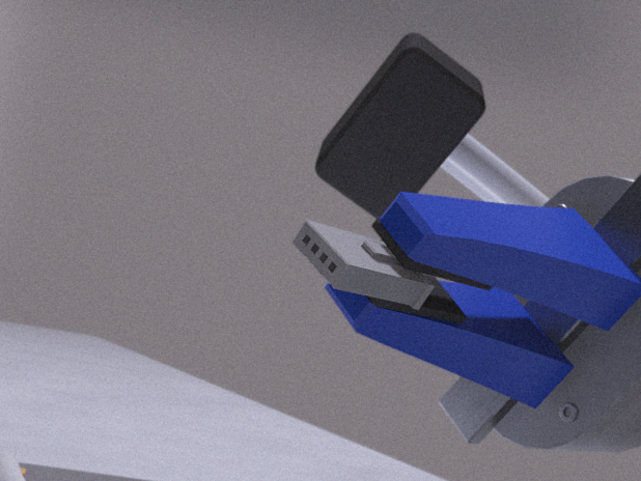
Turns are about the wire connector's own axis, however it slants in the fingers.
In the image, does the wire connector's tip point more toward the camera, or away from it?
toward
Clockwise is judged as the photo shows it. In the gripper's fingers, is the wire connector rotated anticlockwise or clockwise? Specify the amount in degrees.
anticlockwise, 6.6 degrees
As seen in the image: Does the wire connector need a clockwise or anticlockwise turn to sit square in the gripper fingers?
clockwise
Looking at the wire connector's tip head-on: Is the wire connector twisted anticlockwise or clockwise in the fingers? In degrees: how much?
anticlockwise, 6.6 degrees
